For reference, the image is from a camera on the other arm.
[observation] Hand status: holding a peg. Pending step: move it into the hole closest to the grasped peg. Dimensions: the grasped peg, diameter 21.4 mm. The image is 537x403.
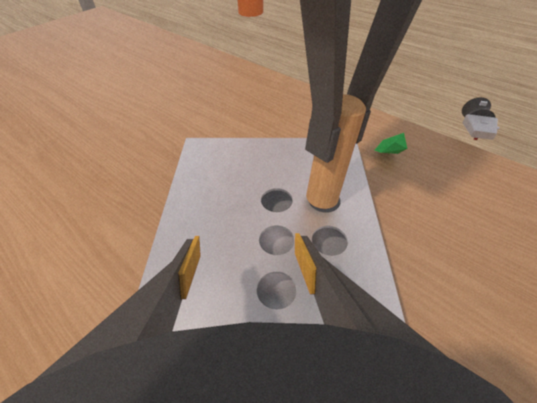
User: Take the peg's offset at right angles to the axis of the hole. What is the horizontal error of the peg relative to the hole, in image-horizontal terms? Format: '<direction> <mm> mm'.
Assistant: left 2.0 mm
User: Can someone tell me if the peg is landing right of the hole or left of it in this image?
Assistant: It's landing left of it.
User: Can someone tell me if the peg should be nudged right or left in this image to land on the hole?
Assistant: It should be nudged right.
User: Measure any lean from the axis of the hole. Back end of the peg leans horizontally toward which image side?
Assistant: Right
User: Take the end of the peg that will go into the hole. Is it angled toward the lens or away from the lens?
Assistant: Toward the lens
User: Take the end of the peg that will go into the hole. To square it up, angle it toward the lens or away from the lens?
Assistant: Away from the lens
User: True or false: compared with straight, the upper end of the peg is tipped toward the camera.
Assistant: False
